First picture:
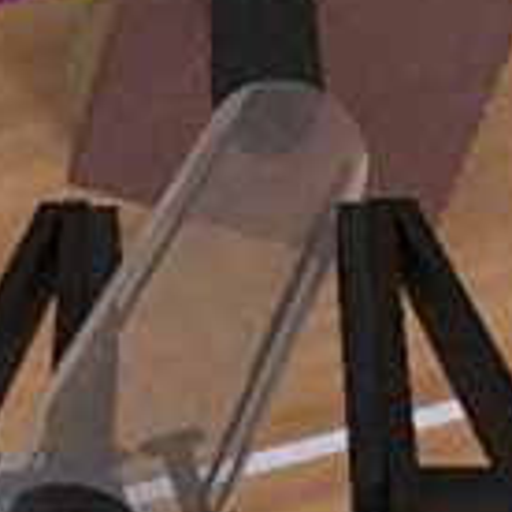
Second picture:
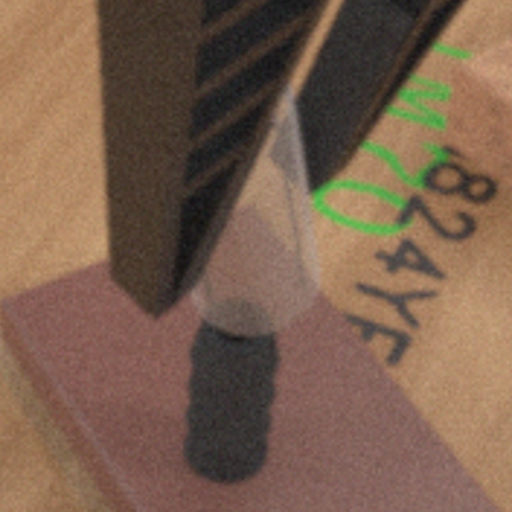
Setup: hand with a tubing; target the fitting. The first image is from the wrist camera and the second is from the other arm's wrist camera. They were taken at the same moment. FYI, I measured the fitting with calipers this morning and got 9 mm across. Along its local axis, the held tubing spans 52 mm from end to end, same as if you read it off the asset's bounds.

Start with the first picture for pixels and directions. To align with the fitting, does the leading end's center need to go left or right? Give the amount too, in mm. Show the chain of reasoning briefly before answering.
Leading end at (286, 156), fitting at (268, 114)
Gap along the axis ≈ 5.9 mm
Pushed straight on, it lands at (283, 122)
Its miss has a component of 14.9 px right
Scale that way ≈ 13.12 px/mm
Offset = 14.9 / 13.12 = 1.1 mm
Answer: 1.1 mm left

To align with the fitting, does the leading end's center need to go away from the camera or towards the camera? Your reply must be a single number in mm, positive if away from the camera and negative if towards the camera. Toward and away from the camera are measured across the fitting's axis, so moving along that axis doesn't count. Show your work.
The first picture: leading end at (286, 156), fitting at (268, 114)
The second picture: leading end at (255, 281), fitting at (237, 325)
Let g be the gap along the axis, d the offset away from the first picture's camera, and s the offset to the right in the first picture
s ≈ 1.1 mm
In the first picture it looks 3.1 mm out along the axis: 0.42 g + 0.91 d - 0.01 s = 3.1
In the second picture it looks 4.2 mm out along the axis: 0.65 g - 0.42 d + 0.63 s = 4.2
Solving: g = 5.9 mm, d = 0.7 mm
Answer: -0.7

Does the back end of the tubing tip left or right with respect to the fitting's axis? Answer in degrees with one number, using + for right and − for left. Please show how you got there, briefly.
Leading end at (286, 156)
30 mm back along its center line: (185, 353)
If it were straight, that would be at (301, 377)
The difference has a component of 114.0 px left
At about 16.46 px/mm, that's 114.0 / 16.46 = 6.9 mm
Its back end leans asin(6.9 / 30) = 13° that way, so its leading end points right
Answer: -13

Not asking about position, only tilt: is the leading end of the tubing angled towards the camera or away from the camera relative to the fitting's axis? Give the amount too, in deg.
3° away
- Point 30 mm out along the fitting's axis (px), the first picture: (279, 318)
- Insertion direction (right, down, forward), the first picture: [-0.02, -0.52, 0.85]
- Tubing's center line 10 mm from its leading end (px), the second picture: (242, 220)
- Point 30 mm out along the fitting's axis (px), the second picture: (261, 90)
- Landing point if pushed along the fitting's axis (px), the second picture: (251, 322)

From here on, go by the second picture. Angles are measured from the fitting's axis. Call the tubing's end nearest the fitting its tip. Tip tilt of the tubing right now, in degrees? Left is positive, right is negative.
-10°
